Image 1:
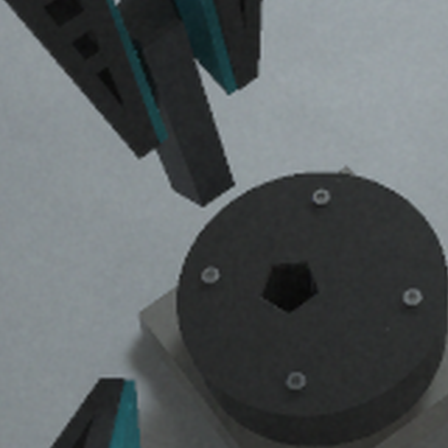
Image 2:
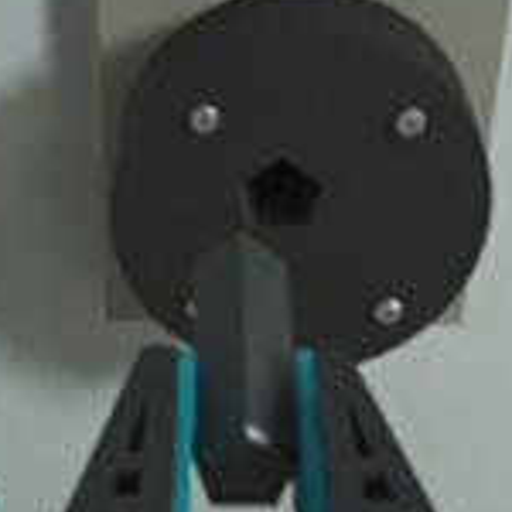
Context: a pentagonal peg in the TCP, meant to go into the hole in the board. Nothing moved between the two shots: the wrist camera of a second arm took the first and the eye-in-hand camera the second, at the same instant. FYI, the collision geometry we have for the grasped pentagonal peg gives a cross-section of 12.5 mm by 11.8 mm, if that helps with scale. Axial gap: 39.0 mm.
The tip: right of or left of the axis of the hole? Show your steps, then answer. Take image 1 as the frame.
Tip at x=205, y=181, hole at x=288, y=286
Gap along the axis ≈ 39.0 mm
Pushed straight in, it lands at x=240, y=278
Its miss has a component of 43.3 px left
Scale that way ≈ 4.33 px/mm
Offset = 43.3 / 4.33 = 10.0 mm
Answer: left
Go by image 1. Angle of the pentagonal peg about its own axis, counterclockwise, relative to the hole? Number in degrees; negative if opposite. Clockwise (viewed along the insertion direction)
0
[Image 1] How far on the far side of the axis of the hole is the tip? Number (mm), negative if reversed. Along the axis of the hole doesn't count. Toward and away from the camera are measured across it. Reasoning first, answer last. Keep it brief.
Image 1: tip at x=205, y=181, hole at x=288, y=286
Image 2: tip at x=239, y=271, hole at x=280, y=197
Let g be the gap along the axis, d the offset away from image 1's camera, and s the offset to the right in image 1
s ≈ -10.0 mm
In image 1 it looks 24.2 mm out along the axis: 0.5 g + 0.87 d + 0.04 s = 24.2
In image 2 it looks 9.4 mm out along the axis: 0.46 g - 0.79 d + 0.39 s = 9.4
Solving: g = 39.0 mm, d = 5.9 mm
Answer: 5.9
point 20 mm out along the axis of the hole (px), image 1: x=275, y=240
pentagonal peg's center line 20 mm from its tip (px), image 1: x=181, y=116
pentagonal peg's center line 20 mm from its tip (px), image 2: x=241, y=352
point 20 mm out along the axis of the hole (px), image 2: x=284, y=259
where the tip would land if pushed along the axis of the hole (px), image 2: x=236, y=146
